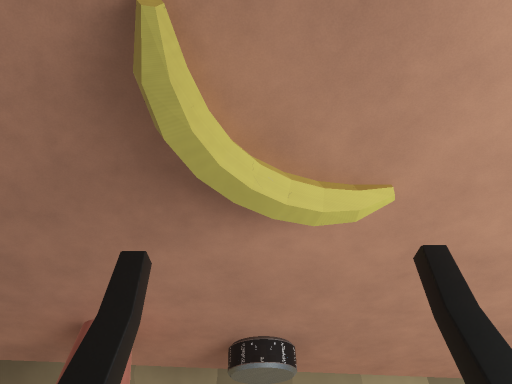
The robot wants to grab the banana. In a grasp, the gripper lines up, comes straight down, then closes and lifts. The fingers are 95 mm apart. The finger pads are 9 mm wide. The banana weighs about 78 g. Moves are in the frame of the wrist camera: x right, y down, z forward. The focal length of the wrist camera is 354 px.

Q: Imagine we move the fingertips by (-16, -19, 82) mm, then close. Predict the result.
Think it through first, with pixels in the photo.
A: Open fingertips: (163, 198) and (325, 195)
Their height above the table: 14 mm
Way in: a finger hits the banana at (326, 211).
Answer: A finger hits the banana on the way in.

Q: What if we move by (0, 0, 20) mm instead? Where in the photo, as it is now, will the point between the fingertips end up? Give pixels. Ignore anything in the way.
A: (279, 246)
